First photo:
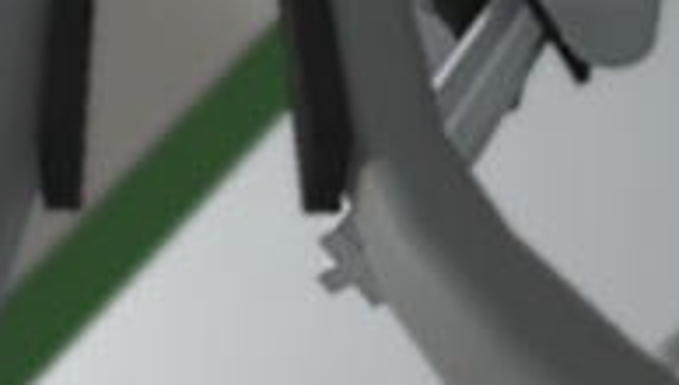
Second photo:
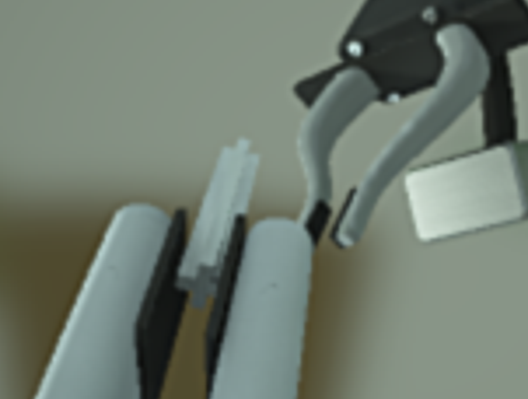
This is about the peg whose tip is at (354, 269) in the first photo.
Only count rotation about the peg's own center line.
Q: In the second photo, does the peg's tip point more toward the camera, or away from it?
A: away
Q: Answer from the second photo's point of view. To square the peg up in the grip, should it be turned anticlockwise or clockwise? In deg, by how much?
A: 10° anticlockwise
